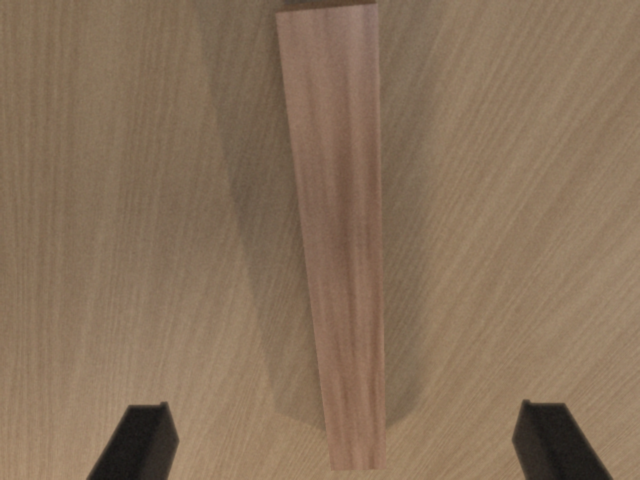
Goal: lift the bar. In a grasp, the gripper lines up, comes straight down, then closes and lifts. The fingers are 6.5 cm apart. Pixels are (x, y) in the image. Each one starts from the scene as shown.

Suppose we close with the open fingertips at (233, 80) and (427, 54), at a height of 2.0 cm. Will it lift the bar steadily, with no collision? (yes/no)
yes

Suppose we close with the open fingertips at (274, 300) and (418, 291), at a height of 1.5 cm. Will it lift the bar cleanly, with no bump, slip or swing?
Yes.

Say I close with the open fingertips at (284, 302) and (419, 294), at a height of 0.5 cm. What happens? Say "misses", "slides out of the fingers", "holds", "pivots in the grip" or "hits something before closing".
holds

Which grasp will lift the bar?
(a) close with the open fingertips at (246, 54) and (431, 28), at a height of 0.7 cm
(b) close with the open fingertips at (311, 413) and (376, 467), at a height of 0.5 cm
(a)

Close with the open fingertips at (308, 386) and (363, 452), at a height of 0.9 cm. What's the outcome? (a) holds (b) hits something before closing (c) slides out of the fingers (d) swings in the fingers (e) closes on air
c

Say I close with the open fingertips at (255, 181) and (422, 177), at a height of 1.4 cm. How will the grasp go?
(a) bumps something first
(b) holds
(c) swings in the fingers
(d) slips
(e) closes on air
b

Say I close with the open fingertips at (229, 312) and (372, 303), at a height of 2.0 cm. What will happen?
A finger hits the bar on the way in.
